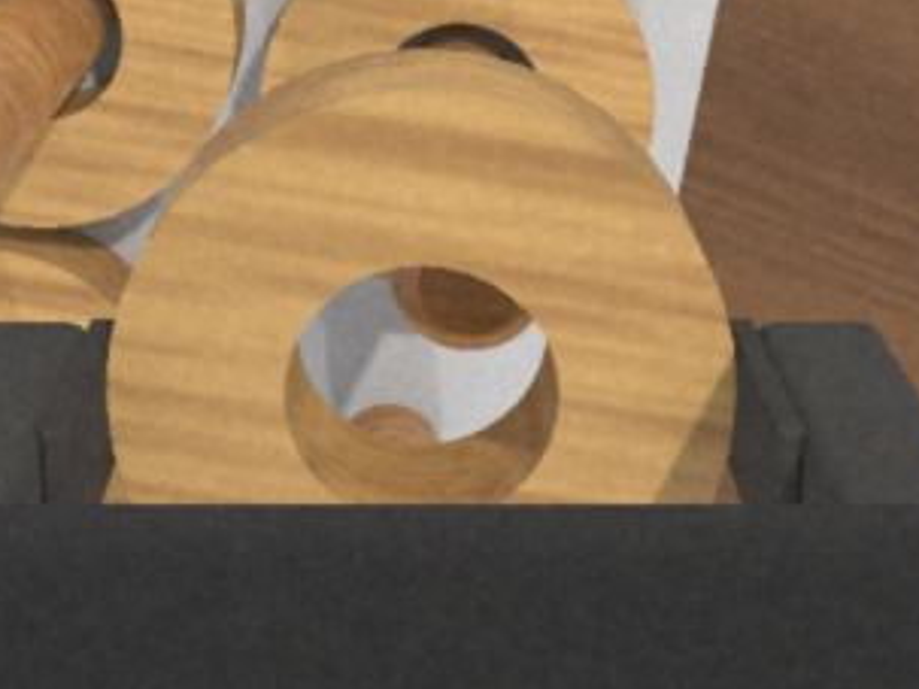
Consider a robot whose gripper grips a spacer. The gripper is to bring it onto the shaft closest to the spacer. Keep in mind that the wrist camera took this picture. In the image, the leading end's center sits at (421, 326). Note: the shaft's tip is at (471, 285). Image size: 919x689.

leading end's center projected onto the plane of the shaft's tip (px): (421, 286)
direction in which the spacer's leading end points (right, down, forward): [0.00, -0.20, 0.98]
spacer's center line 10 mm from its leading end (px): (421, 387)

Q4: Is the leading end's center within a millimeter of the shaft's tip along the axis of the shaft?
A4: no
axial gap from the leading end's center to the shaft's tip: 7.6 mm
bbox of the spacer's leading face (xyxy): [135, 48, 706, 589]
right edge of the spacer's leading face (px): (707, 316)
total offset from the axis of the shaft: 3.5 mm
